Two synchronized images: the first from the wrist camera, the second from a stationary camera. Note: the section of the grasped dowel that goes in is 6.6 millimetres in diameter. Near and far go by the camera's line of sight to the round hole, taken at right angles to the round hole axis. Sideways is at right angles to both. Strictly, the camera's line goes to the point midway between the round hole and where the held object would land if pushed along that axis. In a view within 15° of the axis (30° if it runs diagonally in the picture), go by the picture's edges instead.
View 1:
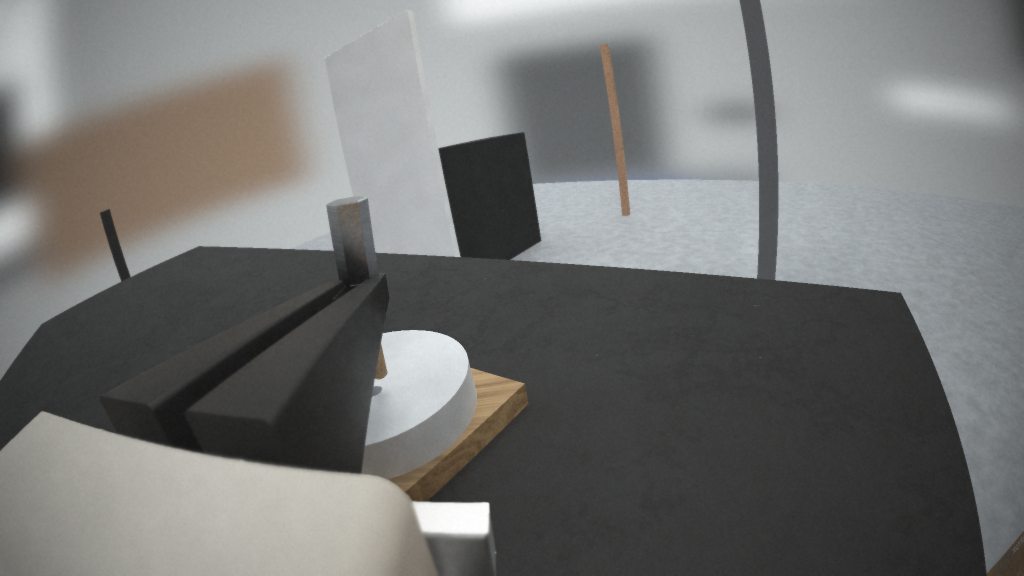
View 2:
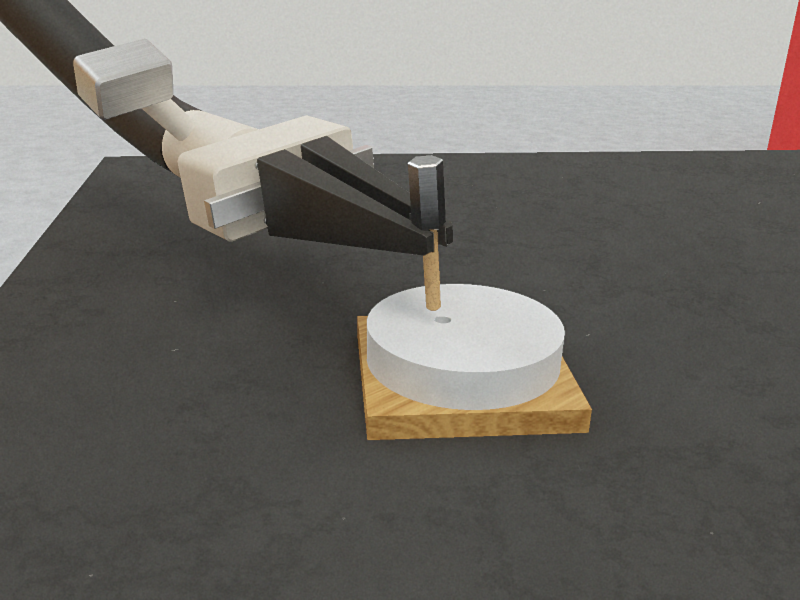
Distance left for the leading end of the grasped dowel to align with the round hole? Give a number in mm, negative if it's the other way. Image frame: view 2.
-4
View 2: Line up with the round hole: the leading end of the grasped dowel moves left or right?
right
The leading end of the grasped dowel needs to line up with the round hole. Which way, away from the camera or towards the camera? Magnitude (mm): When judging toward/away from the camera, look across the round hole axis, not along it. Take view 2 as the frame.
4 mm away
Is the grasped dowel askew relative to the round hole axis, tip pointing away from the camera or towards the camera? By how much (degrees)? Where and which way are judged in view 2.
5 degrees away
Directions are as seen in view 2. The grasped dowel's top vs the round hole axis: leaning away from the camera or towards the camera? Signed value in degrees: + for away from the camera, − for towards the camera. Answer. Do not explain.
-5
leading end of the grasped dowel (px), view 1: (379, 376)
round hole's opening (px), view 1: (372, 390)
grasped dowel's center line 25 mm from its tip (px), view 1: (367, 318)
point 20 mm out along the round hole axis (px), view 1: (356, 348)
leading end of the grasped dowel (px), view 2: (433, 308)
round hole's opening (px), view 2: (442, 319)
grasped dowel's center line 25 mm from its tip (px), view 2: (430, 257)
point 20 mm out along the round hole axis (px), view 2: (444, 278)
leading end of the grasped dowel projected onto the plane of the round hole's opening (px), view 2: (433, 322)
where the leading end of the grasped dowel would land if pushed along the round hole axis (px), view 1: (385, 390)
